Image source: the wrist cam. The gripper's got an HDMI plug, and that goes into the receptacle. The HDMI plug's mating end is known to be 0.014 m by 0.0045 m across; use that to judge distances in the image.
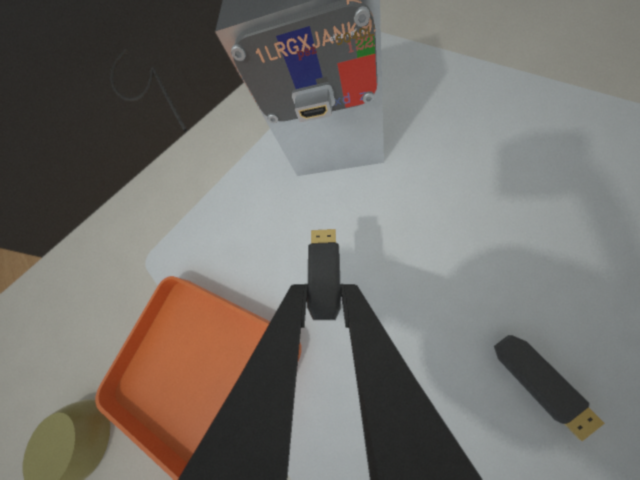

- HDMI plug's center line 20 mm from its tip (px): [324, 264]
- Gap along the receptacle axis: 61.2 mm
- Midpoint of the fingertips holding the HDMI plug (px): [324, 287]
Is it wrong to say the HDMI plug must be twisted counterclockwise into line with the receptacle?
No
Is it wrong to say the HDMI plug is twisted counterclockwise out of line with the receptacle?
Yes
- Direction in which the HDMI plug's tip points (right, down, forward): [0.00, -0.93, 0.36]
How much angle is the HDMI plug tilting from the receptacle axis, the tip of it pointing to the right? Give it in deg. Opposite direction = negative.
0
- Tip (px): [323, 230]
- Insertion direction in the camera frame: [0.00, -0.93, 0.36]
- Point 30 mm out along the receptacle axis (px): [313, 155]
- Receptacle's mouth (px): [313, 112]
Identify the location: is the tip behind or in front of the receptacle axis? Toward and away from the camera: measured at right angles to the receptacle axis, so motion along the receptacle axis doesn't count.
Behind
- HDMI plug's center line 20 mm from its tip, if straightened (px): [324, 264]
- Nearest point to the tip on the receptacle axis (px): [312, 208]
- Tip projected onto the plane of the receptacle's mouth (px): [323, 146]
